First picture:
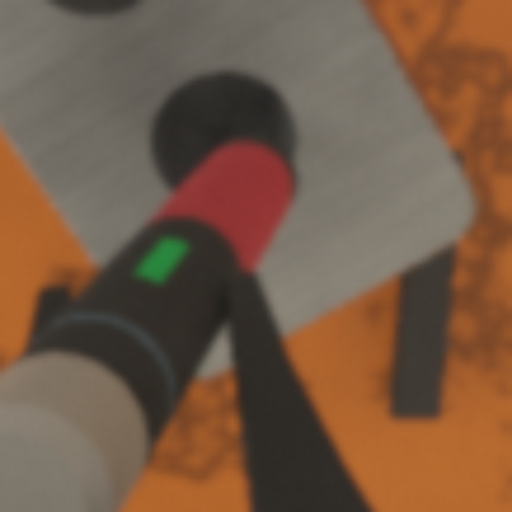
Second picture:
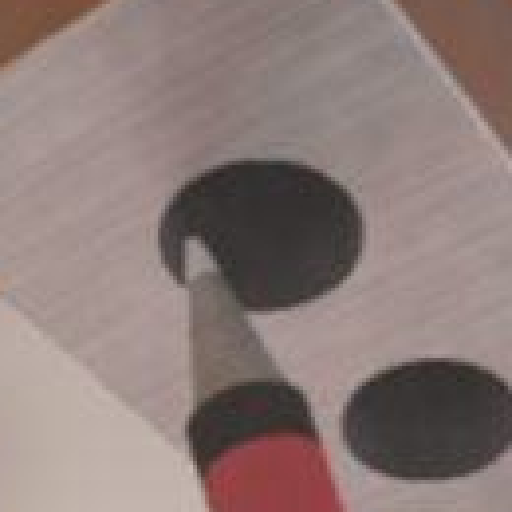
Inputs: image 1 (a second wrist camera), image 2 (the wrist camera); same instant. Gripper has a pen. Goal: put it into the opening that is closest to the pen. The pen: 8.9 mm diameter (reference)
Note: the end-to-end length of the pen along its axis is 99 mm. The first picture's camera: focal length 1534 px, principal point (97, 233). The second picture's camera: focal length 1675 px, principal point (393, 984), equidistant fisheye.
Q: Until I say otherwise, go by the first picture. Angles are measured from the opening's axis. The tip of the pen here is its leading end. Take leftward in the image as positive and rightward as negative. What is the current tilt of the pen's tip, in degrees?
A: -9.8°
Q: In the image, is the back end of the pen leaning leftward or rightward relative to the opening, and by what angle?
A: Leftward, 9.8°
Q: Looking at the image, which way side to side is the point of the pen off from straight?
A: Right
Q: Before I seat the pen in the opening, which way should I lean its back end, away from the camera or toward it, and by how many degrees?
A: Away from the camera, by 12.9 degrees.
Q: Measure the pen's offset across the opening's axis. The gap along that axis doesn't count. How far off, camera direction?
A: 2 mm too far from the camera.
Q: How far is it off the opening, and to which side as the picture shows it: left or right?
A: 5 mm to the right
